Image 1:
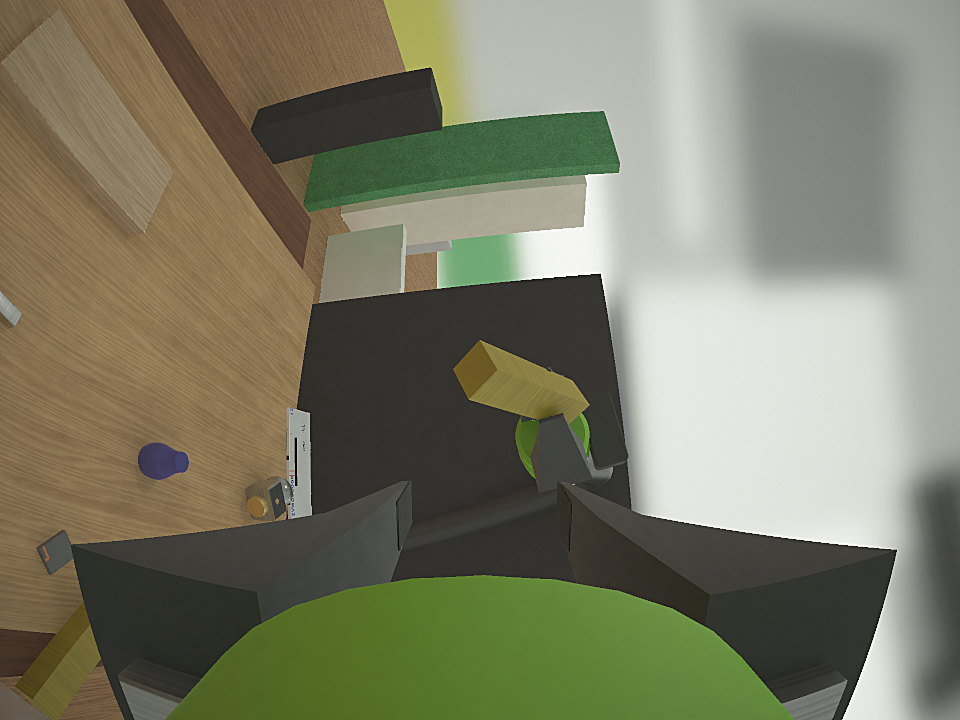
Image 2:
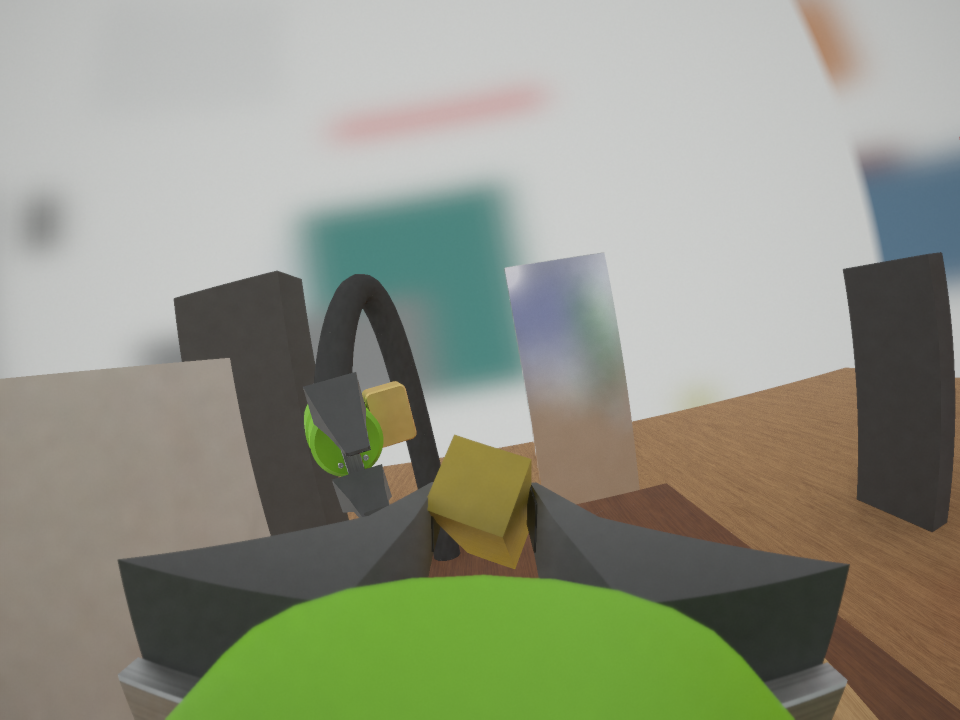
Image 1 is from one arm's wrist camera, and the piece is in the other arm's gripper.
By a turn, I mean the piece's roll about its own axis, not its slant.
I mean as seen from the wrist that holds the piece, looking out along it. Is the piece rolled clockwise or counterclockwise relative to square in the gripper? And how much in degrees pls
Clockwise, 20°
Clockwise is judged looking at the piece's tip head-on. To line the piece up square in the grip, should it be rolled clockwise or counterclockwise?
Clockwise
